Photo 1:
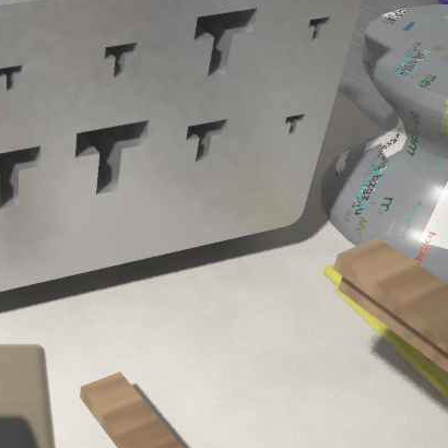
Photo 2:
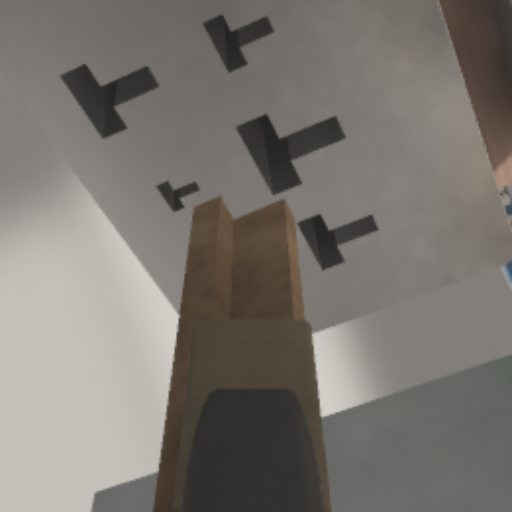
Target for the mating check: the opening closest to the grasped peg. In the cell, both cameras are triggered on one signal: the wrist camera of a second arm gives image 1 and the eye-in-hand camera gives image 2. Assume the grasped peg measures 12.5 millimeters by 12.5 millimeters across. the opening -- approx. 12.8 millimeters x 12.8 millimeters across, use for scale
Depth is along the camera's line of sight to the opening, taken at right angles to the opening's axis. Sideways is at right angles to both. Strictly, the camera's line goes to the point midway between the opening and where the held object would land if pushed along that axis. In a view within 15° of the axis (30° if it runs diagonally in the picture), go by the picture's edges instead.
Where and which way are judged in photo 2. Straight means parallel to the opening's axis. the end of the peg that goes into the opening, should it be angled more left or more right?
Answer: left
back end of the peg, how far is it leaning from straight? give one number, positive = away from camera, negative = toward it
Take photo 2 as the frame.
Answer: -9°
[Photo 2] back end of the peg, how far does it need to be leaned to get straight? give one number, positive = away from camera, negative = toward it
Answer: +9°
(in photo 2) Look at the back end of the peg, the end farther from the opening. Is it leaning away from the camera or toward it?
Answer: Toward it
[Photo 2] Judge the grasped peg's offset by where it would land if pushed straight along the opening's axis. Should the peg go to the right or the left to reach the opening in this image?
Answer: The right
